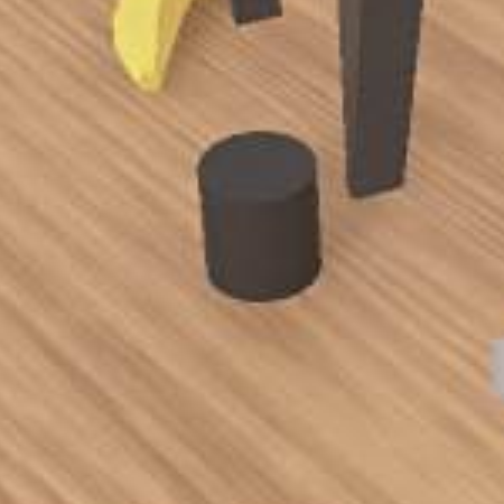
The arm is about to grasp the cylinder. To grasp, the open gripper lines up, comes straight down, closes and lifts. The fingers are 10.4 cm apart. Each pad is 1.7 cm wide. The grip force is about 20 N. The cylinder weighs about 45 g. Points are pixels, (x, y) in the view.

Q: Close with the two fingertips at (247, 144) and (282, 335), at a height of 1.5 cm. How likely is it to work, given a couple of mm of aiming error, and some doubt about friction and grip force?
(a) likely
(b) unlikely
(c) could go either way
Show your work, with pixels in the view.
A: Way in: clear.
The fingers overlap it by 2.7 cm from their tips.
Width at the pads: 3.8 cm
Once gripped, the pads press on it head-on.
Weight: about 45 g
Center of mass: (260, 216), 0.0 cm horizontally from the middle of where it's gripped
The pads can hold that.
Answer: a
